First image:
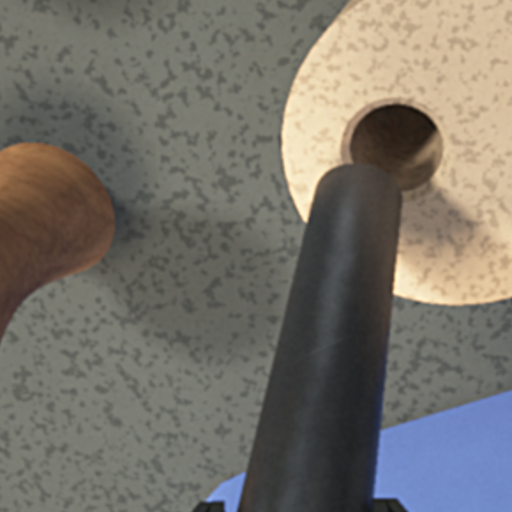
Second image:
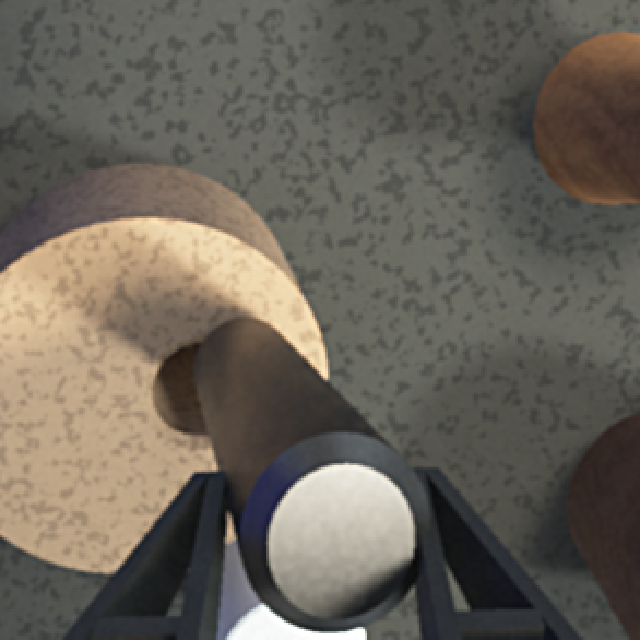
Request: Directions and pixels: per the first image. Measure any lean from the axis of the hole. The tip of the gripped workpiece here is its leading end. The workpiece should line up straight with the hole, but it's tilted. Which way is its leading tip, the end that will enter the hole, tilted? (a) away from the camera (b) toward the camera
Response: b
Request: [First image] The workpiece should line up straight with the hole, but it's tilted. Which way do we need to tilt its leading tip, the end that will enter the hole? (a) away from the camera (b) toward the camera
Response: a
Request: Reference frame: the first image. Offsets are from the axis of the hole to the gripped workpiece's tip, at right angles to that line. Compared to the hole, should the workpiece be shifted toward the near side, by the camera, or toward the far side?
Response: Toward the near side, 7.2 mm.
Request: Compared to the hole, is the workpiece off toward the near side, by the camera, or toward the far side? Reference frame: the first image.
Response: Toward the far side, 7.2 mm.
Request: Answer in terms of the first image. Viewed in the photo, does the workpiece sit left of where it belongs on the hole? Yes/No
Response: Yes
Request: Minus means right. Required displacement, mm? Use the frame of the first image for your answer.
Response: -4.5 mm
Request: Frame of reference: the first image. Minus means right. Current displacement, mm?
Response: 4.5 mm
